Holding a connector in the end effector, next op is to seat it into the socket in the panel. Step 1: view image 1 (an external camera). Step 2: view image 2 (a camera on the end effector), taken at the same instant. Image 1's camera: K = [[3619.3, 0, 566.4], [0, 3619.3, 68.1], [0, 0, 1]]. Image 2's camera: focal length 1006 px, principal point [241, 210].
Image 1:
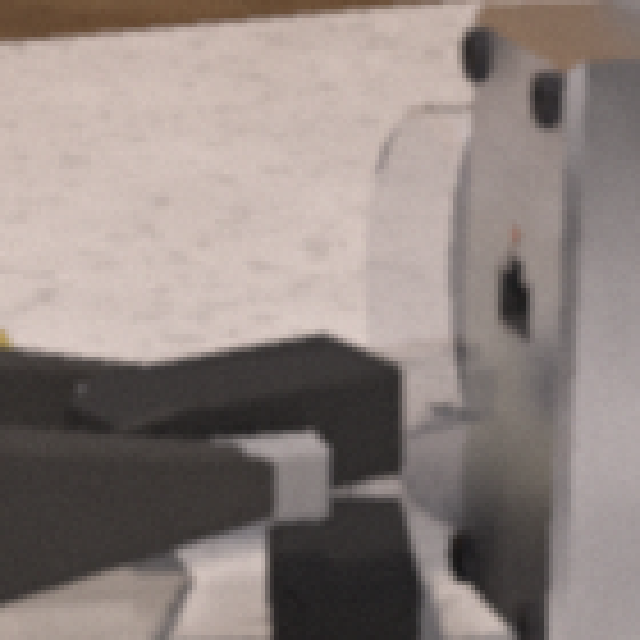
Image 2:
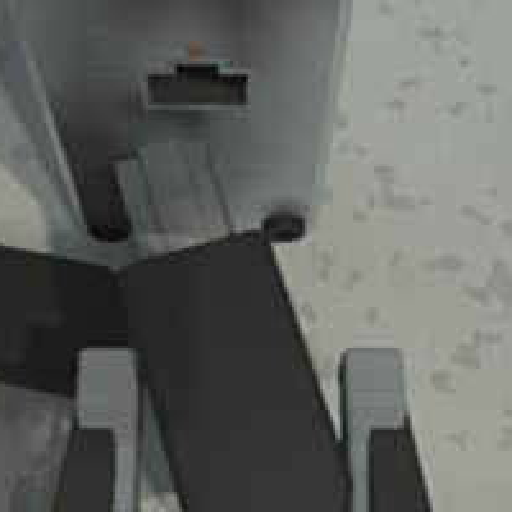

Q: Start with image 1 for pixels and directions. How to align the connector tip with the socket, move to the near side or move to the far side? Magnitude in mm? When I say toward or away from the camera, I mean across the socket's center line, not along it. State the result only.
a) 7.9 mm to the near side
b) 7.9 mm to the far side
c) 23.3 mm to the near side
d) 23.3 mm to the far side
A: a

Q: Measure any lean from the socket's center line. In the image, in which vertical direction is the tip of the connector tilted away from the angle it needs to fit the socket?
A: Up

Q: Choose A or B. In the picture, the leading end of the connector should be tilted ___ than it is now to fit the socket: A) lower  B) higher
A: A

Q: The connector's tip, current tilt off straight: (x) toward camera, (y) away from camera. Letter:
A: y

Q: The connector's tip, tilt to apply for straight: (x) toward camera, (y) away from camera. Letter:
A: x

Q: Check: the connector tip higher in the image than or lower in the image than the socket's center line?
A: lower

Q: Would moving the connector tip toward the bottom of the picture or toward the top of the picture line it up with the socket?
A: up

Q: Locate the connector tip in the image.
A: [468, 382]

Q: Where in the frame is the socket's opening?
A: [514, 303]

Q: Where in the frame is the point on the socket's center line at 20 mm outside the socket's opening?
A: [353, 313]

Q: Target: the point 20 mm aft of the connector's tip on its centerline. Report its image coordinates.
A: [328, 409]

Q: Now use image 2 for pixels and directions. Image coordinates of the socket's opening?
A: [198, 90]

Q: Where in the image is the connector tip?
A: [161, 163]

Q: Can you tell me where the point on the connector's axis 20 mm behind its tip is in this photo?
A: [204, 304]

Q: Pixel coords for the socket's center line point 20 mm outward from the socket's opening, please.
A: [194, 241]

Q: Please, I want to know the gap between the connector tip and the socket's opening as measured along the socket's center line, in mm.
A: 3.9

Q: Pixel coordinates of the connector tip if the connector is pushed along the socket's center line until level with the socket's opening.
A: [162, 136]

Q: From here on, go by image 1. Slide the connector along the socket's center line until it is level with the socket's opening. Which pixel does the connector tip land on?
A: [499, 380]

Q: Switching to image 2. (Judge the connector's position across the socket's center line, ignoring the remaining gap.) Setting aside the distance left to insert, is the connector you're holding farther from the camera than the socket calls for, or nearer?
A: Farther

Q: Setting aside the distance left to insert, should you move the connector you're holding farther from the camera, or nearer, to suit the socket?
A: Nearer
